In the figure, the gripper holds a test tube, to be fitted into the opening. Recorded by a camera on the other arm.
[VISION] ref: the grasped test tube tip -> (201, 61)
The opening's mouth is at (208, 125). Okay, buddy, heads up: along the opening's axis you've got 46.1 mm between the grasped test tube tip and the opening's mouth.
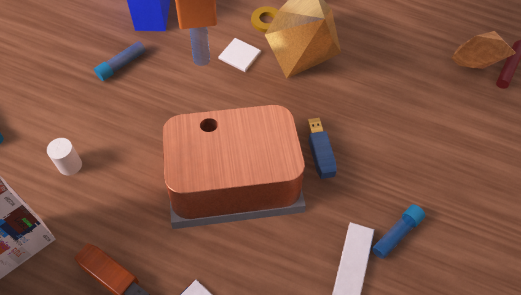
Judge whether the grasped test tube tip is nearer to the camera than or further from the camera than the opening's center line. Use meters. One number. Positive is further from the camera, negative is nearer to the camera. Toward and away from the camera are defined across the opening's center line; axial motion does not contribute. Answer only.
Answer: 0.0075

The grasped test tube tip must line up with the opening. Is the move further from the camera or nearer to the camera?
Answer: nearer
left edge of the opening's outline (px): (199, 126)
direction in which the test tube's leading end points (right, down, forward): [0.00, 0.68, 0.74]
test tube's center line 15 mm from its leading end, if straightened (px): (199, 40)
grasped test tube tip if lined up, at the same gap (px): (202, 70)
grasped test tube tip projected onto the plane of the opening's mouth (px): (208, 115)
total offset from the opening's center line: 0.0075 m
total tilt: 5.8°
